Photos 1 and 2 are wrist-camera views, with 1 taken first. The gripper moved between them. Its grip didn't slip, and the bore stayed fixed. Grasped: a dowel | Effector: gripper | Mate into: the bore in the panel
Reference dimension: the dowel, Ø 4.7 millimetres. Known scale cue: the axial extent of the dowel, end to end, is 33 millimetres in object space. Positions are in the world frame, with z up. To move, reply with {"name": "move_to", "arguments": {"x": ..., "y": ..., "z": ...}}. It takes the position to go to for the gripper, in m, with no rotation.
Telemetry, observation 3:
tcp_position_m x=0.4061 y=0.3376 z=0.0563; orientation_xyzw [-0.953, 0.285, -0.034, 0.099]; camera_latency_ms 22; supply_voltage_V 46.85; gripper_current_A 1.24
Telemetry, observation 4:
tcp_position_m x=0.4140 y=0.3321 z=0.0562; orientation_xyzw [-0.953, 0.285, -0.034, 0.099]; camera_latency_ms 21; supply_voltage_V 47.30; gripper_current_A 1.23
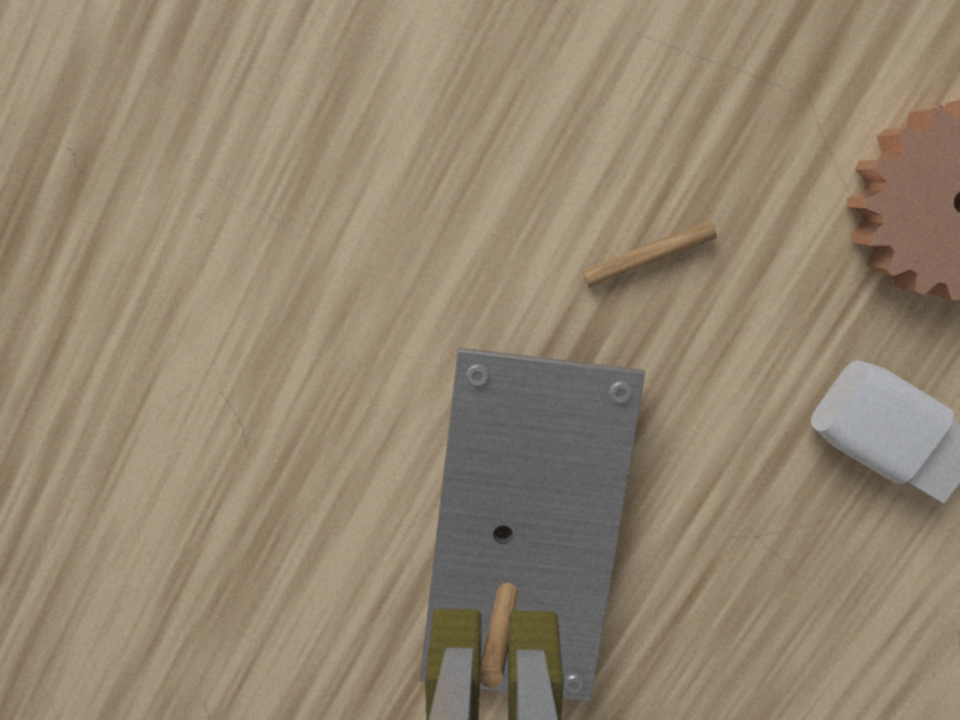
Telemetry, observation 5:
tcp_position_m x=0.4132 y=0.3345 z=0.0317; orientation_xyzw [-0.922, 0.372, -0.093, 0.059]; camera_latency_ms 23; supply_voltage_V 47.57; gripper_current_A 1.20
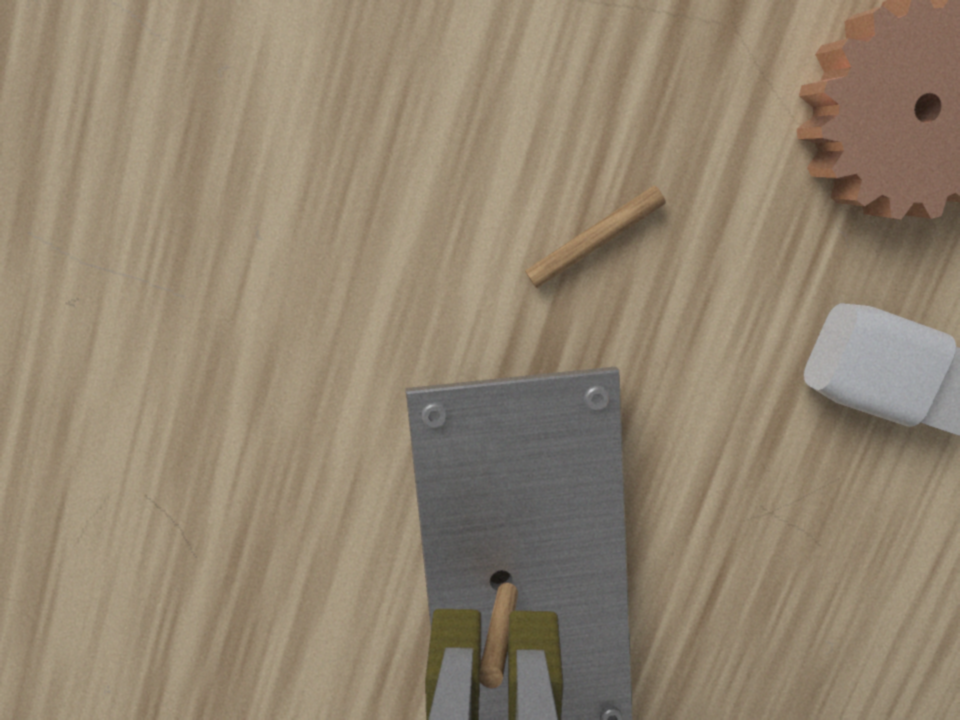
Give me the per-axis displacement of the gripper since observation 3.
x=0.0071 y=-0.0031 z=-0.0246
